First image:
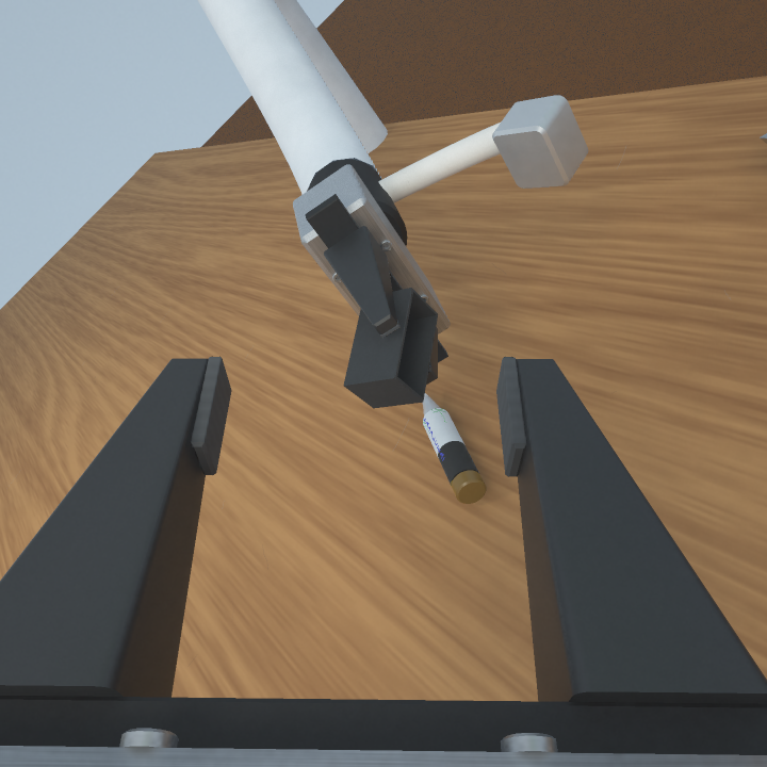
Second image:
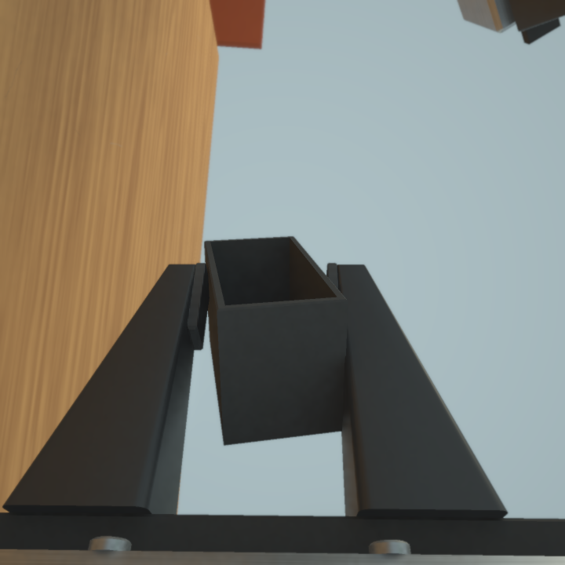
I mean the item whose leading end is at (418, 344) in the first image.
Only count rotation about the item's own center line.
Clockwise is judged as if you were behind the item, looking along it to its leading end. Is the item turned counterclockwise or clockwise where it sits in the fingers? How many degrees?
clockwise, 11.9 degrees

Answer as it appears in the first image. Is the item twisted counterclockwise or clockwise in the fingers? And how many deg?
counterclockwise, 11.9 degrees
